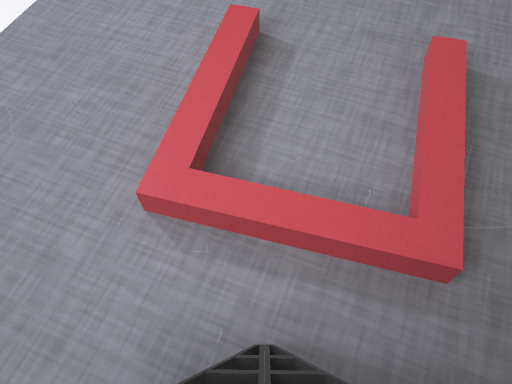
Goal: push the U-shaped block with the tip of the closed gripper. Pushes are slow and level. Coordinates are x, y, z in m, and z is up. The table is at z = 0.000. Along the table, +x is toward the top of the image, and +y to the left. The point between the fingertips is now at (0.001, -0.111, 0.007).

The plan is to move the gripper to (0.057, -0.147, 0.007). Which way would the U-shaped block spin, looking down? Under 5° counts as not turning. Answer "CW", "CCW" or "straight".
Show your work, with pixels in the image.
The push goes from (264, 351) to (349, 208).
In the image, it goes mostly up.
The center of mass is at (312, 142).
The push's line passes right of the center of mass.
Pushing up, right of the center of mass, turns it counterclockwise.
Answer: CCW
